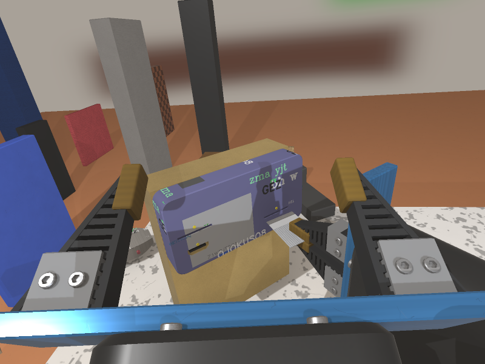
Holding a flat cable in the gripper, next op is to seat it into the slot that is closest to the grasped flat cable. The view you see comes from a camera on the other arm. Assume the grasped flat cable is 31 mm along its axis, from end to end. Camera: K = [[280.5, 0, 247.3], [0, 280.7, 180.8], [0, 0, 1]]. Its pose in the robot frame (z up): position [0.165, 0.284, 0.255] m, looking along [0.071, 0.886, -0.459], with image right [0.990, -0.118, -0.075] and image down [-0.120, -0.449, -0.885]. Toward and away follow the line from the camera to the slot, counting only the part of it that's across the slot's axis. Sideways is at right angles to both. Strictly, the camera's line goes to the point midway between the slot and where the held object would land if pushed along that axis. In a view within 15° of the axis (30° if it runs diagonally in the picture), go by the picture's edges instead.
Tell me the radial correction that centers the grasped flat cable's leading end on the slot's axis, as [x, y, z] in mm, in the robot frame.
[0.2, 0.1, 2.0]

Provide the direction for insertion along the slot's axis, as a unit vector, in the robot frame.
[-0.46, 0.89, 0.00]

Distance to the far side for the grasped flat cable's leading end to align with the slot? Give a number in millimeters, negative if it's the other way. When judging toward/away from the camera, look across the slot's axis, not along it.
-1.3

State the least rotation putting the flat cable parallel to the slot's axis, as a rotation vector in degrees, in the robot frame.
[-1, -1, 8]

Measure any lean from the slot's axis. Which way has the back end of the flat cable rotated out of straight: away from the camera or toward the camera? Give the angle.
Toward the camera, 5°

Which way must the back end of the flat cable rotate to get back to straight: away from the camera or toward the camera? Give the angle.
Away from the camera, 5°

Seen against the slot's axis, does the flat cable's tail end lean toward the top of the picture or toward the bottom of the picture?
Down

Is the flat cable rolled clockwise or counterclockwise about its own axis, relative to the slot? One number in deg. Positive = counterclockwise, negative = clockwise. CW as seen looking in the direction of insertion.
+4

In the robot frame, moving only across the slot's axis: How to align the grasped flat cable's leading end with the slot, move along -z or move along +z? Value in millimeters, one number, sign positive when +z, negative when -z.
+2.0
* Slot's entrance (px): [276, 212]
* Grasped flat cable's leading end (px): [279, 216]
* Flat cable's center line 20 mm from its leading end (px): [295, 232]
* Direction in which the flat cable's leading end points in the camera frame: [-0.43, -0.41, 0.80]
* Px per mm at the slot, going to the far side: 0.9
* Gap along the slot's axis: 3.6 mm
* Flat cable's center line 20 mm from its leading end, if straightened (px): [298, 229]
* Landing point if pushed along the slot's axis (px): [276, 214]
